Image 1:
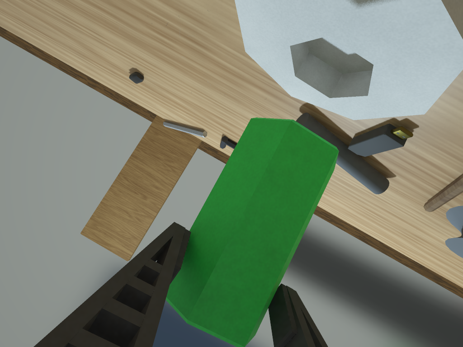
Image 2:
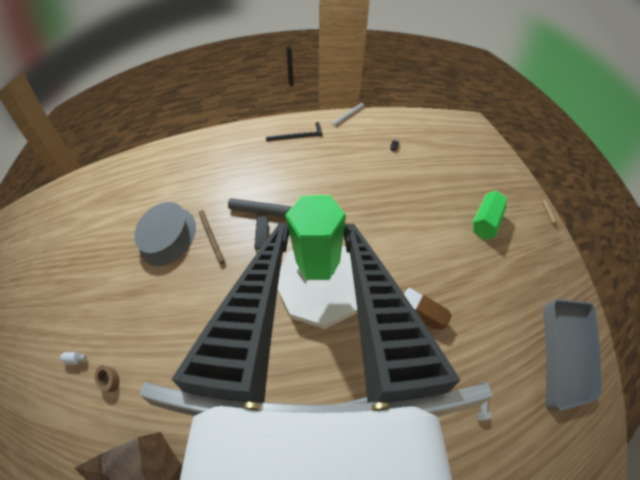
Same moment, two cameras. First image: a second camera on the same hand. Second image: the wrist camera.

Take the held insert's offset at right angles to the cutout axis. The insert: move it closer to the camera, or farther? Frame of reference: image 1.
Farther
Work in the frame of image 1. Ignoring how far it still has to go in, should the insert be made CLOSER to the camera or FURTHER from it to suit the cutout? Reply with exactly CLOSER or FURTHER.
FURTHER
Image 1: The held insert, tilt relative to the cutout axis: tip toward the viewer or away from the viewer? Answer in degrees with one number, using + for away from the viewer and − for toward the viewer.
0
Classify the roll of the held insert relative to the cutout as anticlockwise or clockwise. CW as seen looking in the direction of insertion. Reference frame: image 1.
clockwise
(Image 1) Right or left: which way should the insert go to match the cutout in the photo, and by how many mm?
Left, 1 mm
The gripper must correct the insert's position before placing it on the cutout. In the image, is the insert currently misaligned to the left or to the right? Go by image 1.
To the right
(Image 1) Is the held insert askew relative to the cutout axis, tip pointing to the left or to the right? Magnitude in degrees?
left, 1 degree
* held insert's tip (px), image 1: x=295, y=141
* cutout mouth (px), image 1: x=329, y=71
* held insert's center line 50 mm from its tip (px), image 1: x=225, y=277
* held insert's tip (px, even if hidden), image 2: x=318, y=263
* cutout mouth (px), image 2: x=316, y=270
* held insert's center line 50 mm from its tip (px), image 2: x=316, y=226
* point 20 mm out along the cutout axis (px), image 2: x=316, y=260
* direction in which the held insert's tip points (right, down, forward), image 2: [0.01, 0.51, 0.86]
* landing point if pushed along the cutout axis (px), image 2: x=317, y=280
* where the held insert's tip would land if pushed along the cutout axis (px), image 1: x=340, y=58
